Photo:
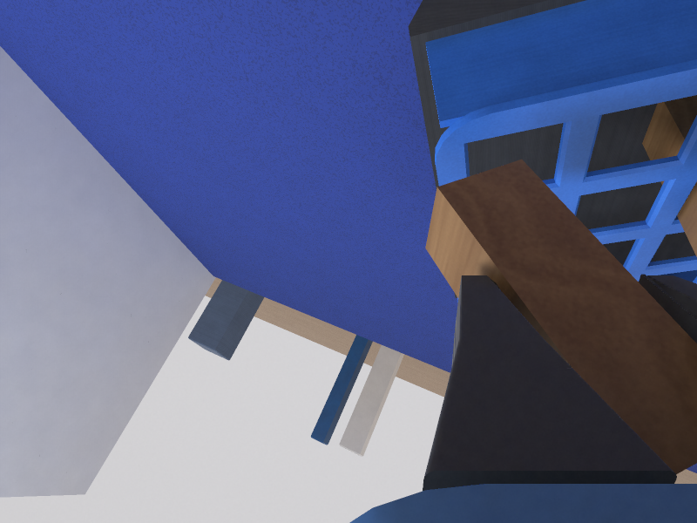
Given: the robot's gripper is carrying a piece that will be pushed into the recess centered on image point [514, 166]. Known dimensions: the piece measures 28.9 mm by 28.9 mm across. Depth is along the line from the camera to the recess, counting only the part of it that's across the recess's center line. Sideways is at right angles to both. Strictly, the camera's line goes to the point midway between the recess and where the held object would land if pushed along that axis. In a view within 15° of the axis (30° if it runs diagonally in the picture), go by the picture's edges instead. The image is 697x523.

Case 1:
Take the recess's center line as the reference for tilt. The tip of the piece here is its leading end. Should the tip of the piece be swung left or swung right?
It should be swung right.

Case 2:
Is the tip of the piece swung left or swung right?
It's swung left.

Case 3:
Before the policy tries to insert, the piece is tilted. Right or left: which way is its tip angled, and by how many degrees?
Left, 22 degrees

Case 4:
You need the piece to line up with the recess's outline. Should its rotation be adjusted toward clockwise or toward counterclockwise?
It should be adjusted toward counterclockwise.

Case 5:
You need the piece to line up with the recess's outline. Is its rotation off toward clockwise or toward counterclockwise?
It's off toward clockwise.

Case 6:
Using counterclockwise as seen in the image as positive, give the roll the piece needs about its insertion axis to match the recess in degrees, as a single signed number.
15

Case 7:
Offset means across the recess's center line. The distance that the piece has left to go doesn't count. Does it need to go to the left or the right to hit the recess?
right

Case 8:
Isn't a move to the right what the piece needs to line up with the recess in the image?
Yes

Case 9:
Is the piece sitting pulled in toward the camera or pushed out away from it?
Pulled in toward the camera, 13.4 mm.

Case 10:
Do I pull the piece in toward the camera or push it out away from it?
Push it out away from the camera, 13.4 mm.
